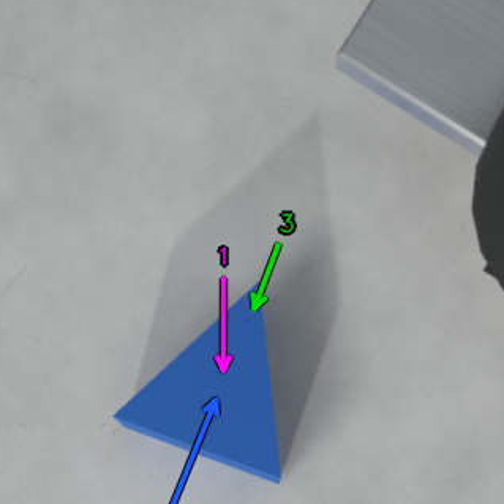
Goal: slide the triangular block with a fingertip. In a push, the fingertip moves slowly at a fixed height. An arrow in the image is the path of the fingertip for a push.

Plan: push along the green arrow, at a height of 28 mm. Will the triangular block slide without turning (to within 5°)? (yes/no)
yes
